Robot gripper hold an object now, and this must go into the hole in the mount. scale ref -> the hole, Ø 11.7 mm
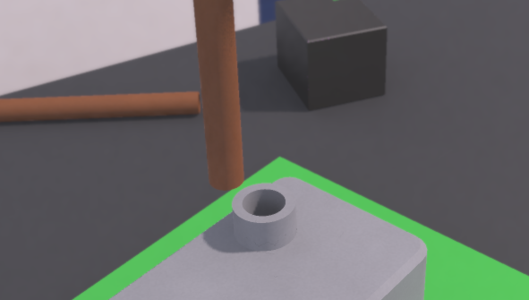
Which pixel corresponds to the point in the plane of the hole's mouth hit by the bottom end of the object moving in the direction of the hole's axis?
(229, 211)

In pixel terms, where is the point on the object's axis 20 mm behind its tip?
(221, 116)

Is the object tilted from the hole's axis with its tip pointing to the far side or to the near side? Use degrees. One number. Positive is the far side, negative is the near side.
2

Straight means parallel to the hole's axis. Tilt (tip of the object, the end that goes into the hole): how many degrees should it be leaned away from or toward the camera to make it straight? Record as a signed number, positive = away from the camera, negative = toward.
-2°

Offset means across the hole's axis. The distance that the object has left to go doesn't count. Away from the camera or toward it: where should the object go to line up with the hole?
Away from it

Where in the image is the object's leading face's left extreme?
(208, 180)

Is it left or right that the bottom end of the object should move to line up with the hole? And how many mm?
9.4 mm right

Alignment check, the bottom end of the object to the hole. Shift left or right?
right

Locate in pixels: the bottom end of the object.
(226, 179)

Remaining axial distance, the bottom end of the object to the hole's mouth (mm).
10.5 mm

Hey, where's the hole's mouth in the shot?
(263, 202)

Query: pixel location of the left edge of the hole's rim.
(242, 204)
